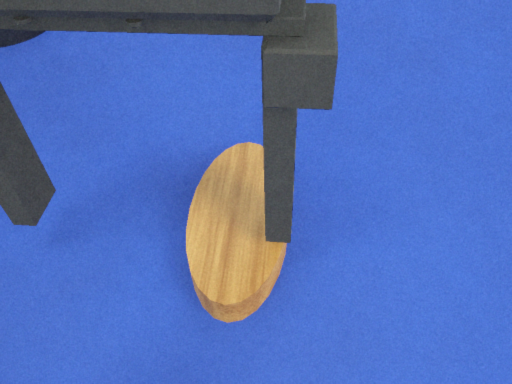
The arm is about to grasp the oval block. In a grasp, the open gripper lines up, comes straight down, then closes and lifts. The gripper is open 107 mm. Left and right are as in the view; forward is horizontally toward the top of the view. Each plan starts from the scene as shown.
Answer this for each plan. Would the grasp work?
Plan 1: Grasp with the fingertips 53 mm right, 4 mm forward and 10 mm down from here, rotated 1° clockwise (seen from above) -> Yes
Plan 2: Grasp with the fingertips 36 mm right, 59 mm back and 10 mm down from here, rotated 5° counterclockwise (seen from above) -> No
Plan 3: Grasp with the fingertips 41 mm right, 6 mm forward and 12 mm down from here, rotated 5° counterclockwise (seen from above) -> Yes
